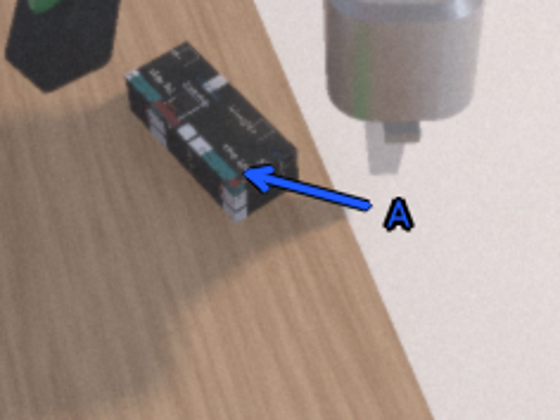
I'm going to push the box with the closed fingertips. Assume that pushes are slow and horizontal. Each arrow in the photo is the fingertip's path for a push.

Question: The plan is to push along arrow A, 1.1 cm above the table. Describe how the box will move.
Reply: It slides, and turns clockwise by about 10° (seen from above).
